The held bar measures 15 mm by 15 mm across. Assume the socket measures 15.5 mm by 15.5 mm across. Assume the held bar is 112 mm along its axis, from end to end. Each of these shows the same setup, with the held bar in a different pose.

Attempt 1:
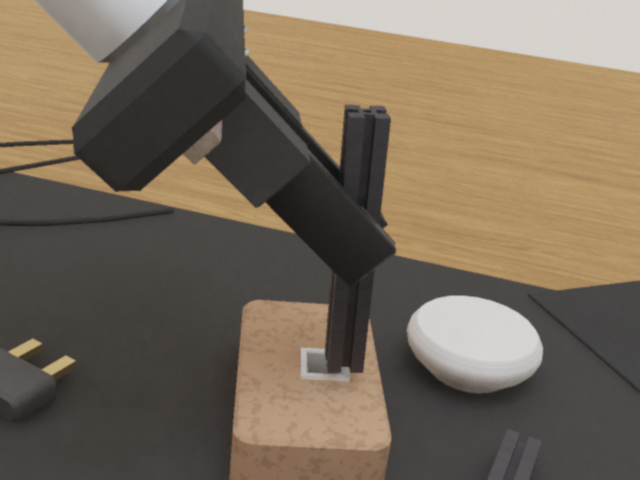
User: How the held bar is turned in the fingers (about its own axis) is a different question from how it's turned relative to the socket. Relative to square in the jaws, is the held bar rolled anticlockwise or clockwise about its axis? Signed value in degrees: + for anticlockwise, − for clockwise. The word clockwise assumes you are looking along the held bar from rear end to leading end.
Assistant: 0

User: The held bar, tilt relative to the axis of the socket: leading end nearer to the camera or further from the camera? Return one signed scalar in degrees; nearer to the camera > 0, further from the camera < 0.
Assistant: -1

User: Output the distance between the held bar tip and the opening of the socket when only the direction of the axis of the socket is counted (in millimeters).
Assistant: 5 mm

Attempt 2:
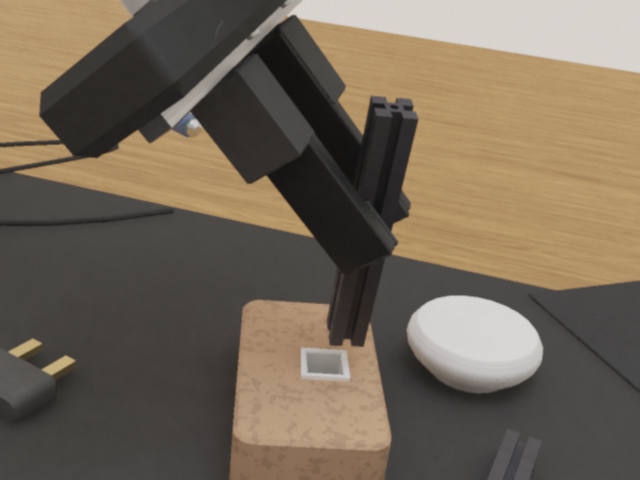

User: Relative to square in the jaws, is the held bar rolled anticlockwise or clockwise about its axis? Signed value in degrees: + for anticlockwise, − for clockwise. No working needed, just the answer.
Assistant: 22

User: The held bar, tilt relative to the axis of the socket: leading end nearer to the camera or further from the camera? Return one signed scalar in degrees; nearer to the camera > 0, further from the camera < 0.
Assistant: -11

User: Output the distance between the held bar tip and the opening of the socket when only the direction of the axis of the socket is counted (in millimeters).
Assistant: 11 mm

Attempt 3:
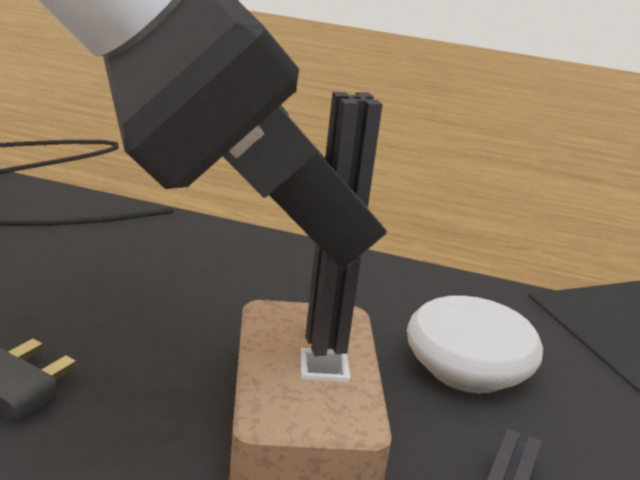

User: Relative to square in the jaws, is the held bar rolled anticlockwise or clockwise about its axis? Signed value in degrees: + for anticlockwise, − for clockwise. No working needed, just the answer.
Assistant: 0

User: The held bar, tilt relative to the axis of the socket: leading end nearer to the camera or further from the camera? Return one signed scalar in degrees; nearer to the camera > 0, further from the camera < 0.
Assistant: 0

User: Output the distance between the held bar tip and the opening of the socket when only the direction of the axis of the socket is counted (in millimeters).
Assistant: 6 mm

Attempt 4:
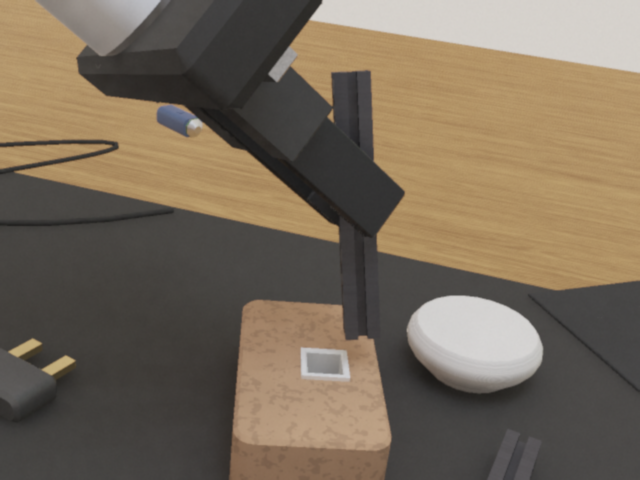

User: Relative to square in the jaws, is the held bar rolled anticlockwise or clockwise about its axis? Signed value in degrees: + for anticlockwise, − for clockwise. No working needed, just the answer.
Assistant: -25

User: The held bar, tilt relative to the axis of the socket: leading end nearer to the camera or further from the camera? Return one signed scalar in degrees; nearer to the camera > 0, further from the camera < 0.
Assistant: 12

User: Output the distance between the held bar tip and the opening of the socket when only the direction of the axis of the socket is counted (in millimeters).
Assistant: 14 mm

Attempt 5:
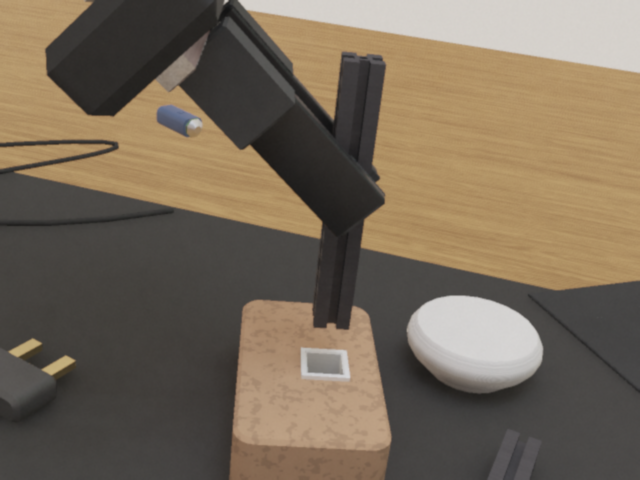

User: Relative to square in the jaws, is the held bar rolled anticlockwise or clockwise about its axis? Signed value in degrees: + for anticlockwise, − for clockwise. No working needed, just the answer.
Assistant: 0

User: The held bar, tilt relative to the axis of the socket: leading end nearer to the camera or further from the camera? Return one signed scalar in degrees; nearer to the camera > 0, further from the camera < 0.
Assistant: 0

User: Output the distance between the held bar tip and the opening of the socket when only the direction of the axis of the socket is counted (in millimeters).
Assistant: 22 mm

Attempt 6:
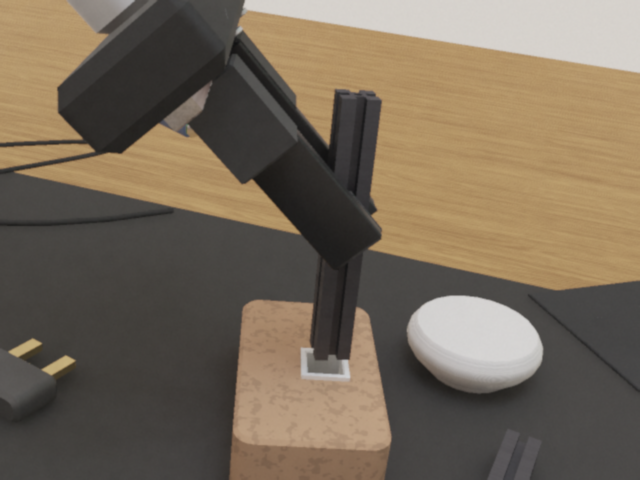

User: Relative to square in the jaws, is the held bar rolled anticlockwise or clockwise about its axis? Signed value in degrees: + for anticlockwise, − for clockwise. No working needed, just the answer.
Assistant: 7

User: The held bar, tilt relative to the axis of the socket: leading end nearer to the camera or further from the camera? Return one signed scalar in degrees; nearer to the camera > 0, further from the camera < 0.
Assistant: 3

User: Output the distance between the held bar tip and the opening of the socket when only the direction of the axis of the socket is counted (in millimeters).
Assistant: 8 mm

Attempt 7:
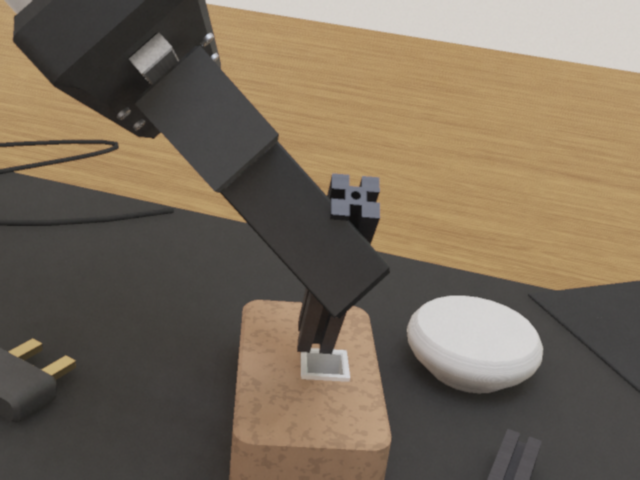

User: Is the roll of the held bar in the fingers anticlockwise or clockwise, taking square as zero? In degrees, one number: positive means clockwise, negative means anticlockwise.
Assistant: -1

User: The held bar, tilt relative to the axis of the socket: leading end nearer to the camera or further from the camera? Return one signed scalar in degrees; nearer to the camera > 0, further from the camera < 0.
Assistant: -34

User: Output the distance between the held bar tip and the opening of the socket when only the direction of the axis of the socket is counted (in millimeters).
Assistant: 13 mm

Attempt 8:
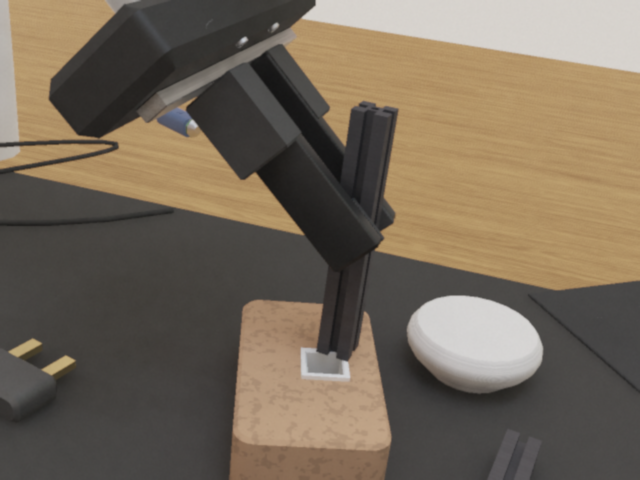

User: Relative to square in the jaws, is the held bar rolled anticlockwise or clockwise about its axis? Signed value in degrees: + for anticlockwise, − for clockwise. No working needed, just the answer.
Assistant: -4

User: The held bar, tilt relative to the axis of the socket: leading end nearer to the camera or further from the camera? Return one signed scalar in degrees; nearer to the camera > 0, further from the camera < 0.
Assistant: 1

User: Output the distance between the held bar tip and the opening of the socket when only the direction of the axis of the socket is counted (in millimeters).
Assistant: 0 mm
